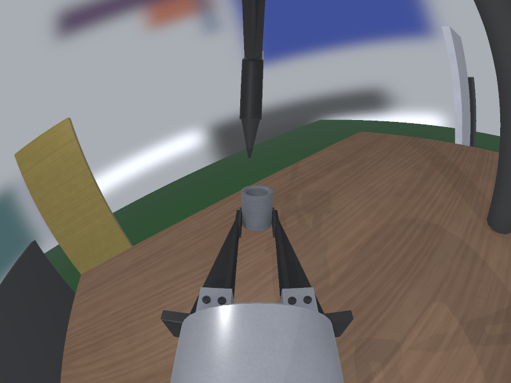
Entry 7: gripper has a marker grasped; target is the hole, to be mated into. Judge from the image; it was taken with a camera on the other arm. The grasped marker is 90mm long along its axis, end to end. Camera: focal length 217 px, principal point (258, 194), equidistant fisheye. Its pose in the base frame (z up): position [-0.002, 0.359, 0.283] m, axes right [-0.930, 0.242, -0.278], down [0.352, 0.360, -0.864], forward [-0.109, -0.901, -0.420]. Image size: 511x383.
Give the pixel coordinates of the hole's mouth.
(257, 190)
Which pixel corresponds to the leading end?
(249, 158)
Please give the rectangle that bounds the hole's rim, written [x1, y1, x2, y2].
[245, 186, 268, 194]
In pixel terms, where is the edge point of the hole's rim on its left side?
(245, 190)
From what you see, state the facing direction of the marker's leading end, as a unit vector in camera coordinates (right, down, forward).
[-0.03, 0.98, 0.22]
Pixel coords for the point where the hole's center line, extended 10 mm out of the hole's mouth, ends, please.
(257, 178)
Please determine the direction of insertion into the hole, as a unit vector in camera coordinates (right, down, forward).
[0.00, 0.92, 0.39]
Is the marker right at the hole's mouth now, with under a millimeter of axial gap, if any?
no
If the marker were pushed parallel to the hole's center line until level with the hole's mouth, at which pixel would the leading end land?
(249, 187)
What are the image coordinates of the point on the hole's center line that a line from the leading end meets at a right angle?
(257, 160)
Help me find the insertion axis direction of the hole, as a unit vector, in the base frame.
[0.29, -0.02, -0.96]
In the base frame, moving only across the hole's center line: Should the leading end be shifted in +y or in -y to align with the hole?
+y
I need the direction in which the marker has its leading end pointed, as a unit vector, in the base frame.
[0.35, 0.15, -0.93]
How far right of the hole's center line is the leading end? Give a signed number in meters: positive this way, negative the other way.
-0.006
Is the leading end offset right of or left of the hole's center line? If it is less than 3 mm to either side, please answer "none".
left
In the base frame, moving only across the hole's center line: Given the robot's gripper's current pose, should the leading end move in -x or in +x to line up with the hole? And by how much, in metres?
-x, 0.004 m
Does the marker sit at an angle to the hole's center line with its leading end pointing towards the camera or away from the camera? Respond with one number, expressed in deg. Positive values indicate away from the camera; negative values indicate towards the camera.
-10
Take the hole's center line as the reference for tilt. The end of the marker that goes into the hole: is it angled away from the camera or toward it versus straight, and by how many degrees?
Toward the camera, 10°
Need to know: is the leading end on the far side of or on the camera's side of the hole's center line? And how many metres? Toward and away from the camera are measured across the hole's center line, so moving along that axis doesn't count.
far side, 0.007 m
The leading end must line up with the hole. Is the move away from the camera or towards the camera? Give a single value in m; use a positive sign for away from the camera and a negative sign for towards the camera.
-0.007
